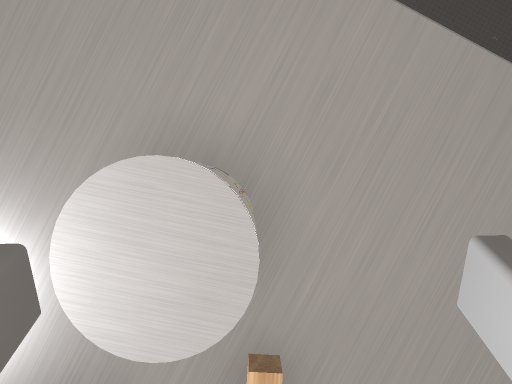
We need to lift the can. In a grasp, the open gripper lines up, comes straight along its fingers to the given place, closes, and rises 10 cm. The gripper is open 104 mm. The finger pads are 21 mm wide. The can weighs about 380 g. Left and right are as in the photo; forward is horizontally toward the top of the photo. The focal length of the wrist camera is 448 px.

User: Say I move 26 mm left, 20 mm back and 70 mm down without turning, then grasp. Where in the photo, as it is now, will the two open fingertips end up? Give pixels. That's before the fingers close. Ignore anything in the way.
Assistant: (52, 289) and (313, 284)

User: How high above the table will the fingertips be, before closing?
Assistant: 90 mm

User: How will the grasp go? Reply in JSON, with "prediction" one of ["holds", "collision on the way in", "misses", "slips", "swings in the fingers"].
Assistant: {"prediction": "holds"}

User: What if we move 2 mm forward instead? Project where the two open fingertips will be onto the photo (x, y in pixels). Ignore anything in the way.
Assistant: (34, 274) and (463, 266)

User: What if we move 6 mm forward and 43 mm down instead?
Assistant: (94, 233) and (403, 228)
